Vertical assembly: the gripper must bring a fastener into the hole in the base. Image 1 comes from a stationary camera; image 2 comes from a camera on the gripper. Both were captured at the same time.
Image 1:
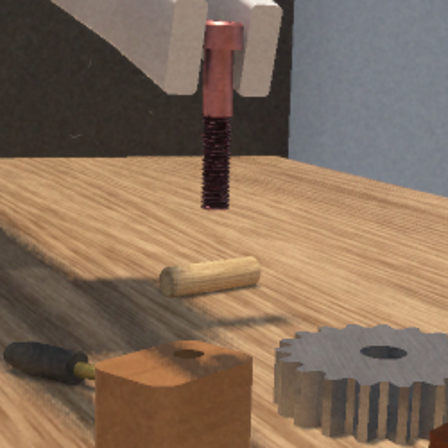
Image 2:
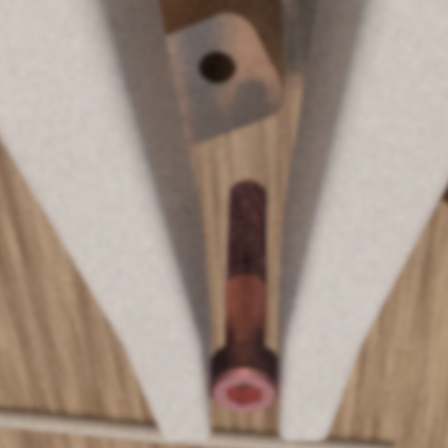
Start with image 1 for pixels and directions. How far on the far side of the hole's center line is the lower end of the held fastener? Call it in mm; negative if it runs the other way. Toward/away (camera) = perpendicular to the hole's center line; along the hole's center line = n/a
2
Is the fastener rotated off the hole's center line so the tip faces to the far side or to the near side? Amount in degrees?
Far side, 2.0 degrees
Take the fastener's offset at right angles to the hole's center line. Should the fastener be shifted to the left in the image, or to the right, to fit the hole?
It should be shifted to the left.
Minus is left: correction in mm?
-5 mm
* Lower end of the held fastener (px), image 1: (215, 208)
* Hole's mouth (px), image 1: (188, 353)
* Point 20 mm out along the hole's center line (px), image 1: (190, 260)
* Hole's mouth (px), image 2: (217, 67)
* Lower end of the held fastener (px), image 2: (247, 193)
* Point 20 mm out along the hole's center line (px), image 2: (215, 146)
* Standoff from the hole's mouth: 31 mm
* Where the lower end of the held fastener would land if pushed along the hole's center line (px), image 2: (247, 68)
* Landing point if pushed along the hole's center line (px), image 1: (211, 351)
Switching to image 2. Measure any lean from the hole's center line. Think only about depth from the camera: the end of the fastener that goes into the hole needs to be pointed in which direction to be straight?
Away from the camera
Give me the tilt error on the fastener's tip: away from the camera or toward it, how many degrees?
Toward the camera, 1.9°
